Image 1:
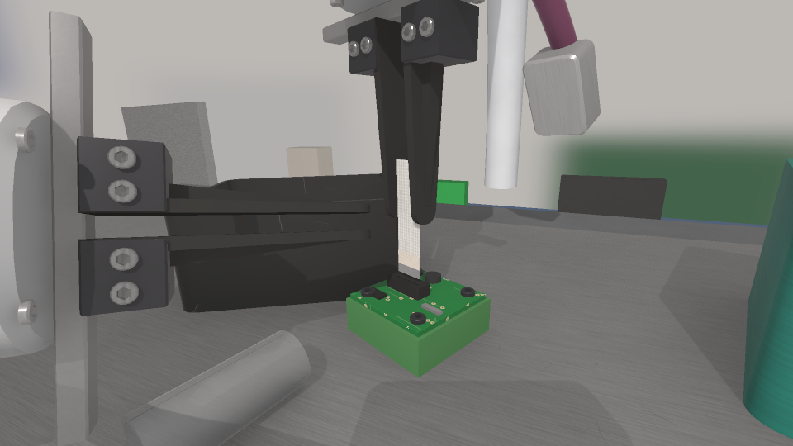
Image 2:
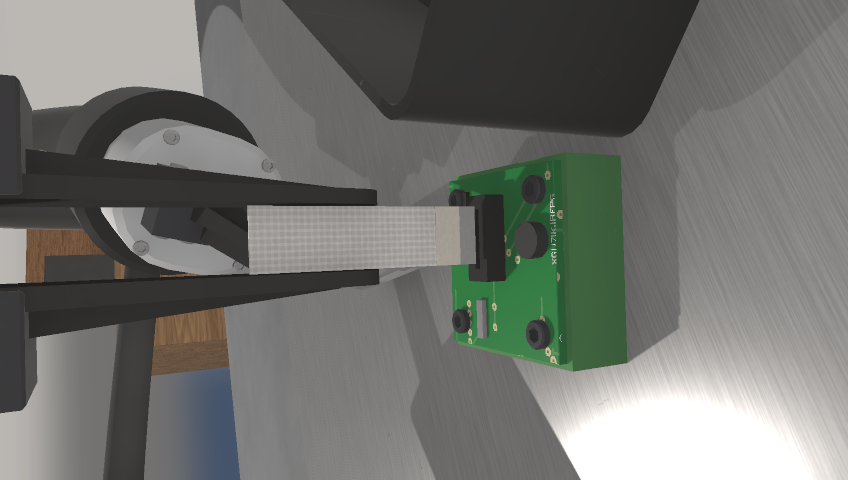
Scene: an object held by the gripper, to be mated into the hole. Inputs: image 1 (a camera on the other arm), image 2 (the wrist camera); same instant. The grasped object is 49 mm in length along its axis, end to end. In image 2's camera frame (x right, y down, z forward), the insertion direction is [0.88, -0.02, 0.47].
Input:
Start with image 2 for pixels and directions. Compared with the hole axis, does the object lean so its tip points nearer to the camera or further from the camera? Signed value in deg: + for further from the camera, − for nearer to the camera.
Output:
0
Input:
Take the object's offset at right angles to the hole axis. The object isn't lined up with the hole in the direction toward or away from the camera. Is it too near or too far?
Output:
Too near
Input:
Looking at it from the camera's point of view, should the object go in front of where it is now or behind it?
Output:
behind
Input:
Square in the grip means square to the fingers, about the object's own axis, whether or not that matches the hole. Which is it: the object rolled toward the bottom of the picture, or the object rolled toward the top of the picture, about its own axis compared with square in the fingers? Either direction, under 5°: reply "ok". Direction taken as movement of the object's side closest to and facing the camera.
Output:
ok
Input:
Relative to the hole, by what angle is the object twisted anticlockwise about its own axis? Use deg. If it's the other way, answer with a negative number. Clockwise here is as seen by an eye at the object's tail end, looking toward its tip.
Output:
0
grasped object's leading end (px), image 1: [409, 274]
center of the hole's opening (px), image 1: [407, 279]
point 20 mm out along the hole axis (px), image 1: [407, 235]
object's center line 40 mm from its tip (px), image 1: [408, 183]
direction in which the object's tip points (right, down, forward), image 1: [0.02, 0.96, 0.27]
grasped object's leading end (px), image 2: [474, 235]
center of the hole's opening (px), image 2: [476, 238]
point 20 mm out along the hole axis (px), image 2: [396, 240]
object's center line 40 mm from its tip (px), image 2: [298, 239]
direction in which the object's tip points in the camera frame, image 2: [0.88, -0.02, 0.47]
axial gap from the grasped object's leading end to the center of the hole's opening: 1.7 mm
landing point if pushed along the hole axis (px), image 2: [480, 235]
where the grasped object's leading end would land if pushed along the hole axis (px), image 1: [409, 278]
